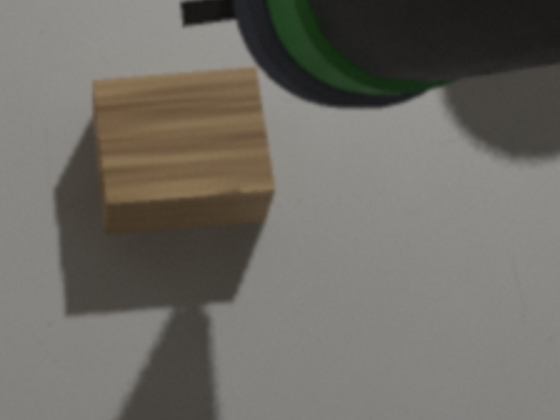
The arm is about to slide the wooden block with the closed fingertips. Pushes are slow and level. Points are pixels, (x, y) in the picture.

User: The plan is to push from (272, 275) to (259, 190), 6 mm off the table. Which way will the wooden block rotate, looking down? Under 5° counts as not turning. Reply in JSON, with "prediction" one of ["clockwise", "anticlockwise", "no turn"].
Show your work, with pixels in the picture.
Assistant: In the picture, it goes mostly up.
The center of mass is at (180, 151). Projected to the push's height, it's at (178, 161).
The push's line passes right of the center of mass.
Pushing up, right of the center of mass, turns it counterclockwise.
Answer: {"prediction": "anticlockwise"}
